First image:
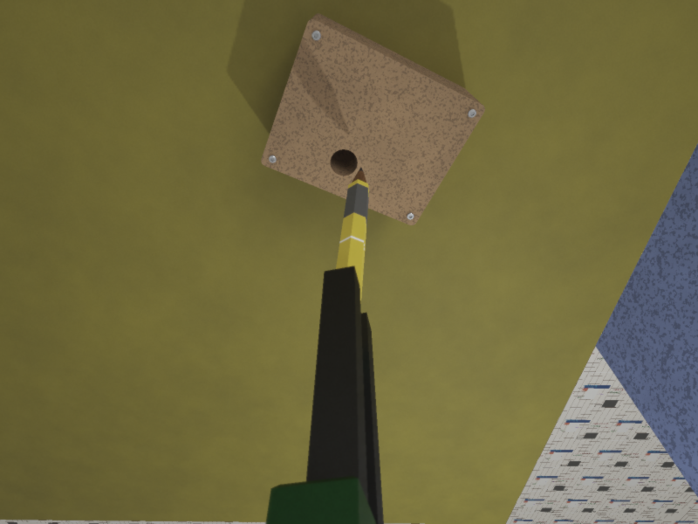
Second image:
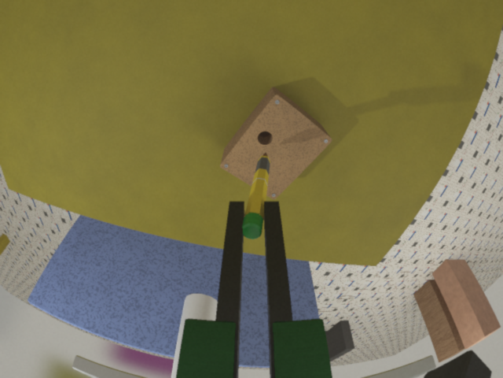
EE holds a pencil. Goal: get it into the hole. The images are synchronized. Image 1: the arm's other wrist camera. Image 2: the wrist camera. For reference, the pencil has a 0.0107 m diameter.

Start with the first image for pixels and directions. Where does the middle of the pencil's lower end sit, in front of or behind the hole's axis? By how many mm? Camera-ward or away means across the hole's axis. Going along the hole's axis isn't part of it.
2 mm in front
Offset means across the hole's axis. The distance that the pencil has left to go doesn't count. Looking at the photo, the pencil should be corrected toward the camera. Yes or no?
No
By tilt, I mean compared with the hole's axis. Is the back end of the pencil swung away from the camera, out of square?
Yes
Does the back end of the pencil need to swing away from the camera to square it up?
No
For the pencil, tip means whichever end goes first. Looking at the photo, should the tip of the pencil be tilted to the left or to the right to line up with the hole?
To the left.
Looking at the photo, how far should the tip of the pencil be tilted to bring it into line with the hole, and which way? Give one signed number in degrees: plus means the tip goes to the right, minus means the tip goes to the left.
-5°
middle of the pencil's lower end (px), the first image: (361, 168)
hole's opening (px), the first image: (343, 162)
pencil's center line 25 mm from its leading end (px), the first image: (358, 195)
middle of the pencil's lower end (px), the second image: (265, 152)
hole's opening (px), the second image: (265, 138)
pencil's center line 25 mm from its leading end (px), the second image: (263, 163)
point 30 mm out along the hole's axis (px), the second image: (266, 151)
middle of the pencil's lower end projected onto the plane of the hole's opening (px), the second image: (265, 146)
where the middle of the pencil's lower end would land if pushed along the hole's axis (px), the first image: (360, 158)
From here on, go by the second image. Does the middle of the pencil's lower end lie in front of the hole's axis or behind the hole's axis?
behind
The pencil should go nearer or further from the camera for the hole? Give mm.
Nearer, 9 mm.
